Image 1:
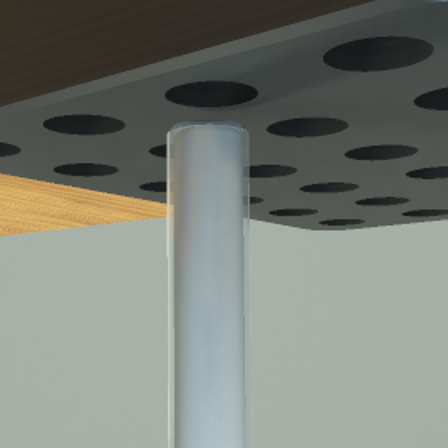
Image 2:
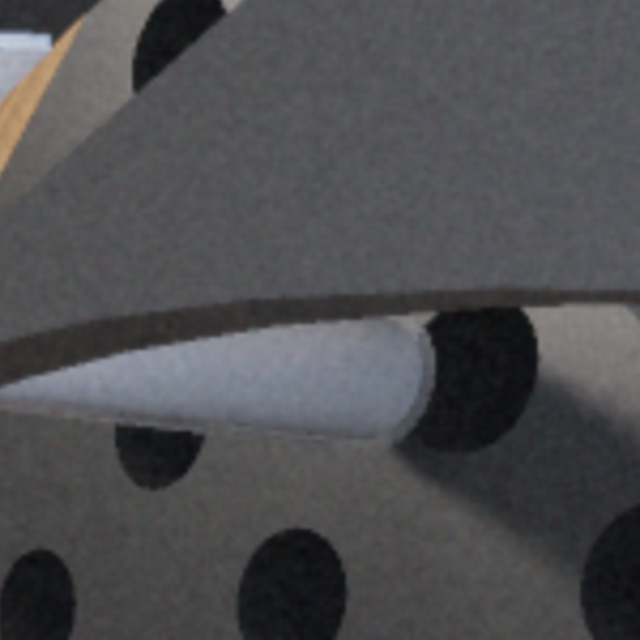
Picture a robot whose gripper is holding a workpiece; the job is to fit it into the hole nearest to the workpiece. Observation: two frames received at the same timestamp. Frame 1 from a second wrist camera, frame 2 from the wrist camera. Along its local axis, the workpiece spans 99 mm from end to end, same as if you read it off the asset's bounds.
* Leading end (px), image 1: (207, 128)
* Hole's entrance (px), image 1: (211, 94)
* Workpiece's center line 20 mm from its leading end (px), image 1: (208, 247)
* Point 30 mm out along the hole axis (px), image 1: (213, 281)
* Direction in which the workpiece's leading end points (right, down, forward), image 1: [0.00, -1.00, 0.09]
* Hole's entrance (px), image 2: (468, 374)
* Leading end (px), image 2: (383, 381)
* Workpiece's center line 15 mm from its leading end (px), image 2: (267, 365)
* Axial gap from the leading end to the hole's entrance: 3.9 mm
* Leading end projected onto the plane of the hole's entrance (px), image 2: (412, 385)
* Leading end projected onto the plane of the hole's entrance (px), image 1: (207, 105)
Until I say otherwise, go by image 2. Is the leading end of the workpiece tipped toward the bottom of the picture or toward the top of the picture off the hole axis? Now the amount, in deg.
0°
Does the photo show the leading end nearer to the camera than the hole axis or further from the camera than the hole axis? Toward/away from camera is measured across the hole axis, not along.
Further
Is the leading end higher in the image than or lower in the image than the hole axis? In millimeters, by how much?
1.7 mm lower
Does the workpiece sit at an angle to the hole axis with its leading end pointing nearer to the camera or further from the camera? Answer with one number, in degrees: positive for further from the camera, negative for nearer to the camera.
0
